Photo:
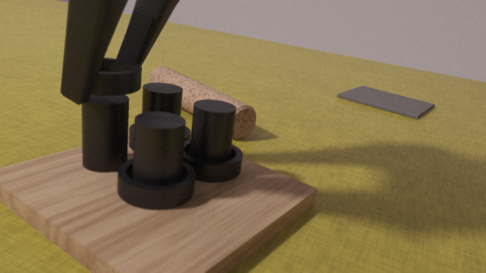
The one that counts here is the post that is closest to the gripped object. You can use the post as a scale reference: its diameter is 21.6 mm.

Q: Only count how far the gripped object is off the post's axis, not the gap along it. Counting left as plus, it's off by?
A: 1.0 mm
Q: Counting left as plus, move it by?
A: -1.0 mm
